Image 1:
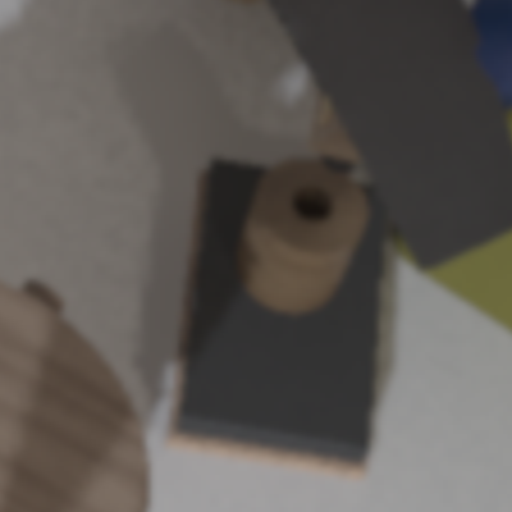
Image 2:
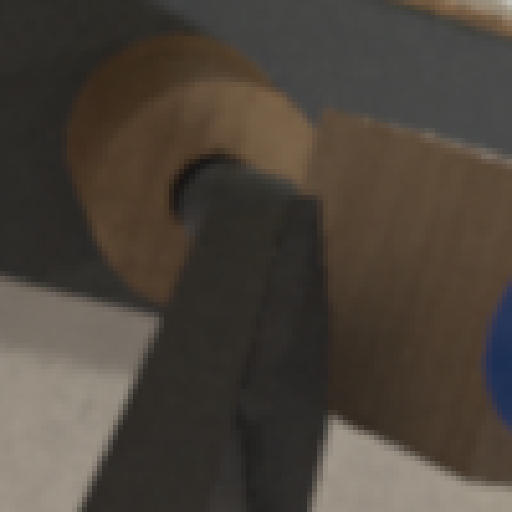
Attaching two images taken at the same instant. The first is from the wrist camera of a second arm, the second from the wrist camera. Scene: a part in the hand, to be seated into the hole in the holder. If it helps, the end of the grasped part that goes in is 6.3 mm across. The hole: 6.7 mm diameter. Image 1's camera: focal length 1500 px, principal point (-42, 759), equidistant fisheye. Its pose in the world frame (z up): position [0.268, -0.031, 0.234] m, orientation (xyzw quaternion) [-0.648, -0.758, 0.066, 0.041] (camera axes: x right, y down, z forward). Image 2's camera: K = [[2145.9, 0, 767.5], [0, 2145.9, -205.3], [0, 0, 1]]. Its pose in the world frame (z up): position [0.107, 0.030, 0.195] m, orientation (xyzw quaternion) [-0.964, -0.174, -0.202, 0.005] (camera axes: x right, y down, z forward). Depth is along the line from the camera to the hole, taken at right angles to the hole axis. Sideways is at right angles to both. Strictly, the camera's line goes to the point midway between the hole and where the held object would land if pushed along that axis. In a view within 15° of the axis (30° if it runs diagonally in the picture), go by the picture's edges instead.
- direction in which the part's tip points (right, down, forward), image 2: [-0.69, -0.06, 0.72]
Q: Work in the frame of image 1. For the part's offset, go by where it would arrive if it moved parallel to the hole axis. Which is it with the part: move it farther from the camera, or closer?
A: Move it closer to the camera, 3 mm.
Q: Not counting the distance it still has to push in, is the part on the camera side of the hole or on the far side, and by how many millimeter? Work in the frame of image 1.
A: On the far side, 3 mm.
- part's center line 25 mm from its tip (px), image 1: (392, 122)
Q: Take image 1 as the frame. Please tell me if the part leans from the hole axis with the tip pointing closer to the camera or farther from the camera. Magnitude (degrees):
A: 18° farther
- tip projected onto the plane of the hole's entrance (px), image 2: (192, 166)
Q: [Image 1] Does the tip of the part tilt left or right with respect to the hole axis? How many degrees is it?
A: 11° left
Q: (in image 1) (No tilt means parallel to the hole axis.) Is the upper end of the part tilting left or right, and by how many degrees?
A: Right, 11 degrees
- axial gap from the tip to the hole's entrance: 12 mm
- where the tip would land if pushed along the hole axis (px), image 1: (323, 193)
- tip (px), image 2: (216, 203)
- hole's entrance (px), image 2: (213, 195)
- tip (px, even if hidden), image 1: (339, 155)
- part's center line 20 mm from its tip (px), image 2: (377, 265)
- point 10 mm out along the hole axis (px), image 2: (235, 228)
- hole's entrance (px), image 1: (312, 204)
